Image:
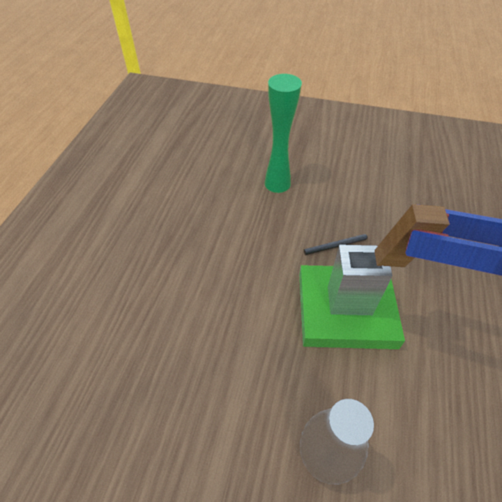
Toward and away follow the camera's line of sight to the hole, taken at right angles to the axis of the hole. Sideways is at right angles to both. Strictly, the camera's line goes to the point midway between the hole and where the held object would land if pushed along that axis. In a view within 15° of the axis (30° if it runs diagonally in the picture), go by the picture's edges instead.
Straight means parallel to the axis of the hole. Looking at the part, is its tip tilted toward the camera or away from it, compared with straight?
away
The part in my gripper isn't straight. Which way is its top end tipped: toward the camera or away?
Toward the camera.
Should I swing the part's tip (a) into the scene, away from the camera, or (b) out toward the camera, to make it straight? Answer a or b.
b
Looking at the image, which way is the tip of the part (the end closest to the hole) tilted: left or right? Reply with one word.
left
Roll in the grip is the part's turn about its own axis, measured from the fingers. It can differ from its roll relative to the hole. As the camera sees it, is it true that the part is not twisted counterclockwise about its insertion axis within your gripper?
No
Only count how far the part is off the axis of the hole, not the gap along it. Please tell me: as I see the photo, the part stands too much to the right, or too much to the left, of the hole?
Too much to the right
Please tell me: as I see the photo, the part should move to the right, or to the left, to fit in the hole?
To the left
